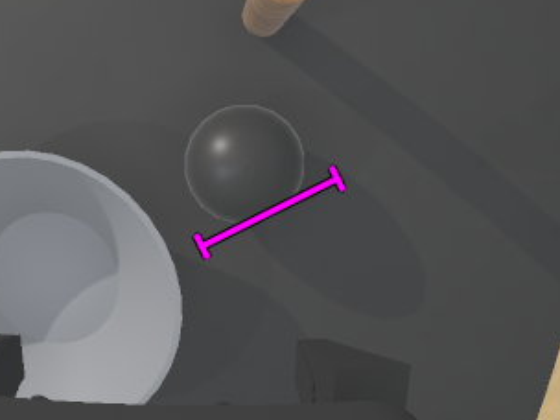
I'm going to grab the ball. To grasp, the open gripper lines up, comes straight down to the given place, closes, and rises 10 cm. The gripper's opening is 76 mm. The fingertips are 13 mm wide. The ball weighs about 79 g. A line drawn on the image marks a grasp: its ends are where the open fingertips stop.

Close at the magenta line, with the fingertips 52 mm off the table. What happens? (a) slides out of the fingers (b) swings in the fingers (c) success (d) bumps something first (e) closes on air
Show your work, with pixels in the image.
Open fingertips: (201, 246) and (337, 178)
Way in: clear.
The fingers overlap it by 5 mm from their tips.
They meet a corner or a slope.
That's too steep for friction to hold.
Answer: a
